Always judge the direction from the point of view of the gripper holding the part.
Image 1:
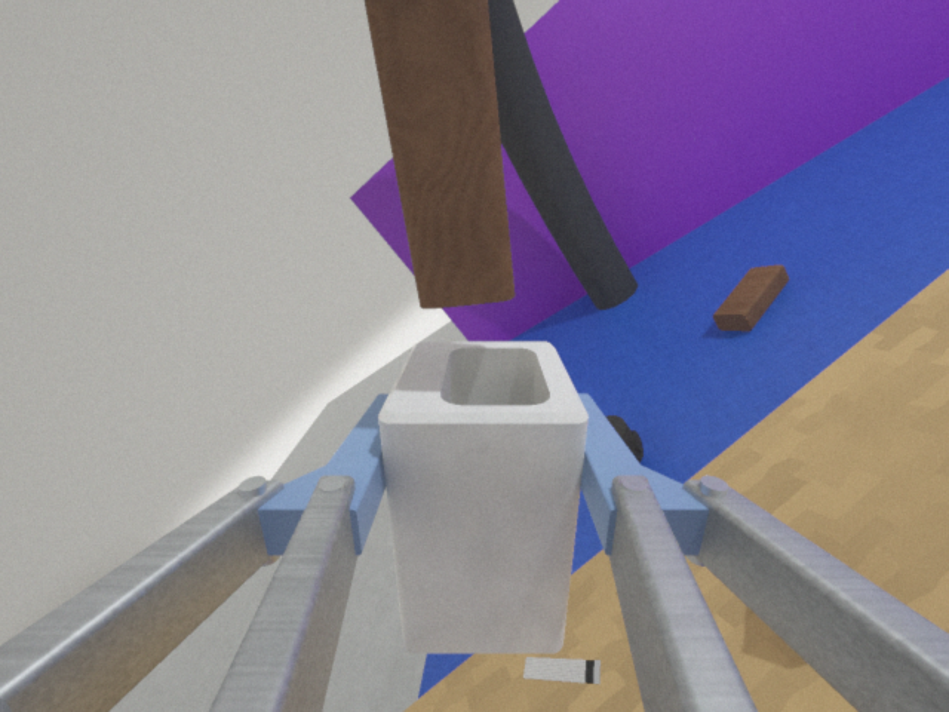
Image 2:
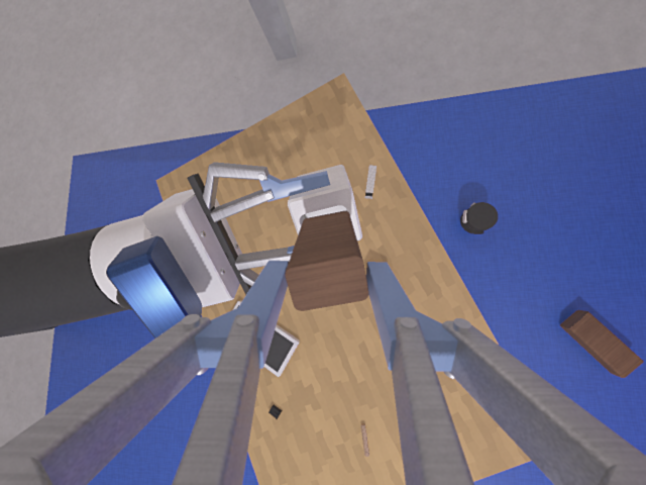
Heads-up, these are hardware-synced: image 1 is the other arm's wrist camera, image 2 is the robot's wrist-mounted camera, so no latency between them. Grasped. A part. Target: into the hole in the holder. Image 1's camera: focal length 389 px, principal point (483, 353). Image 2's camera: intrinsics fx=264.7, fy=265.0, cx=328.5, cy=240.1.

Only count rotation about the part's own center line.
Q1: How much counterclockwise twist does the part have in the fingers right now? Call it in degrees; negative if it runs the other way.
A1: 12
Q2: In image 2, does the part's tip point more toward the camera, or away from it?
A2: away
